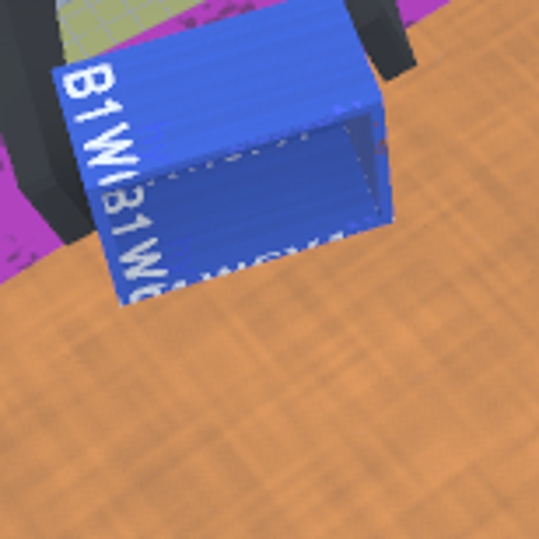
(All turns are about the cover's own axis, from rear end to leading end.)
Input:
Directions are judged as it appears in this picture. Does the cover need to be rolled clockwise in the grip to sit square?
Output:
No
